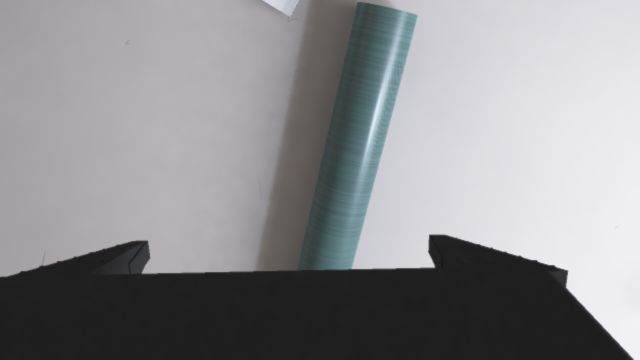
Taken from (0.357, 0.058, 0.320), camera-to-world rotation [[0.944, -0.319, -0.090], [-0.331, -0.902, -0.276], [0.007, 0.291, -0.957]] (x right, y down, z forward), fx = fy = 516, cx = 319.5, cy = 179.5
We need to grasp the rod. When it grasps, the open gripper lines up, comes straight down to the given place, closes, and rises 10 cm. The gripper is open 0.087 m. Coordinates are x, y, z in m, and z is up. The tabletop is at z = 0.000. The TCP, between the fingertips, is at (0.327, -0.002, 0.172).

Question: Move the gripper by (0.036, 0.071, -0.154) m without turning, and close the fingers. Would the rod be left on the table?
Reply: Yes.
